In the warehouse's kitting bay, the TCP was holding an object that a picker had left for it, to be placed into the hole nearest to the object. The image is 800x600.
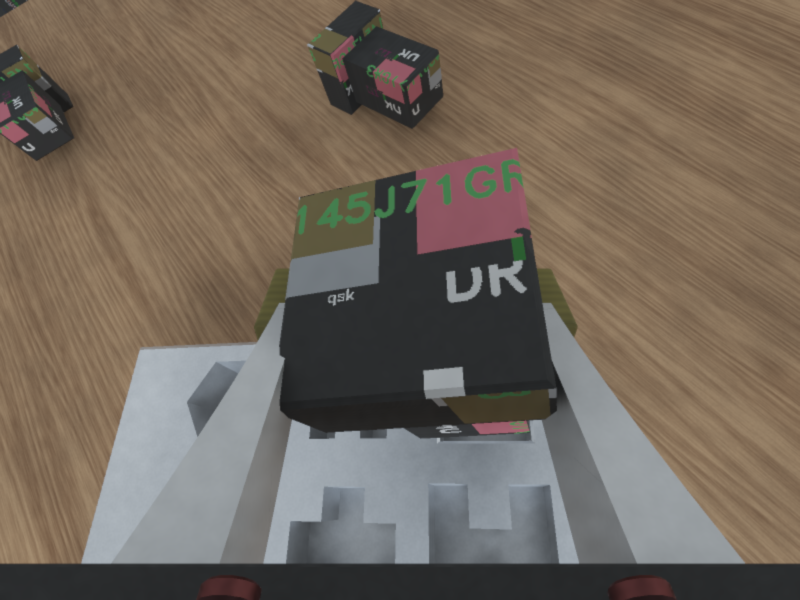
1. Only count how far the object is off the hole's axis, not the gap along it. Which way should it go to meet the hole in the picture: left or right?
Right
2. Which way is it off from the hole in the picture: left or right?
Left
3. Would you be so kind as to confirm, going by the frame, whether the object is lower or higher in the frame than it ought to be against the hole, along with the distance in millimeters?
Lower, 2.4 mm
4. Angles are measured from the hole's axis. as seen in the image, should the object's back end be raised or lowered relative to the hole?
it should be lowered.
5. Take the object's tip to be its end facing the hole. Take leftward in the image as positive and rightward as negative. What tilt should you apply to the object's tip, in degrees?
7.7°
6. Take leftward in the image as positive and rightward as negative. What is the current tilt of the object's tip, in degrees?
-7.7°
